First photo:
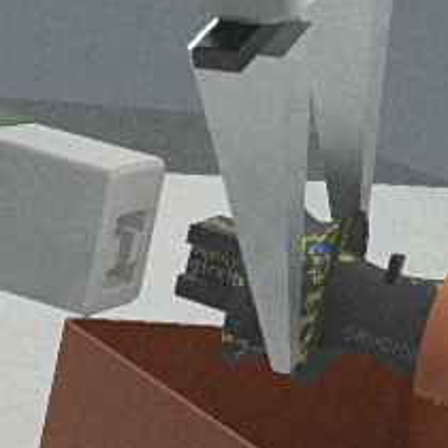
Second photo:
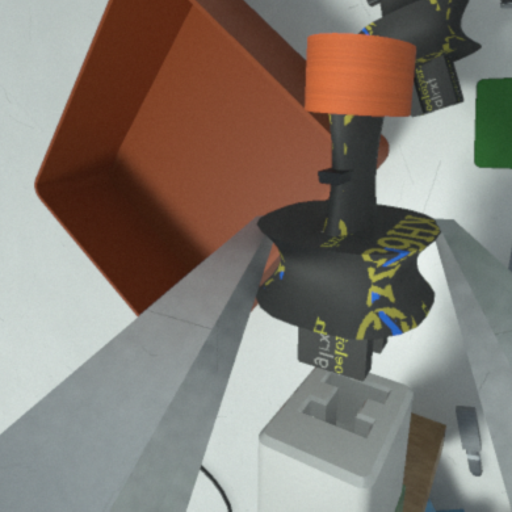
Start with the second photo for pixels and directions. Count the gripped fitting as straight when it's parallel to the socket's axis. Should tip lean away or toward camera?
away

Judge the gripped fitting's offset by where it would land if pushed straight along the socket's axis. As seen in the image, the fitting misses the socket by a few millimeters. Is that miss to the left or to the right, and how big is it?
To the left, 1.8 mm

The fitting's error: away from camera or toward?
Toward the camera.

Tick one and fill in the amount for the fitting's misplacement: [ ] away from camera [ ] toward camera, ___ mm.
Toward camera, 4.5 mm

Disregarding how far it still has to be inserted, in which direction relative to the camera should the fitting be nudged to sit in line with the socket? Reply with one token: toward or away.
away

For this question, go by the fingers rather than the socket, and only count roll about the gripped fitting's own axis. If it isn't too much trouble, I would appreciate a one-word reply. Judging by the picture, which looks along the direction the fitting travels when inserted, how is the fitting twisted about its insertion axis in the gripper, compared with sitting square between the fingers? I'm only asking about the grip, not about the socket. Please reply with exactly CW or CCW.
CW
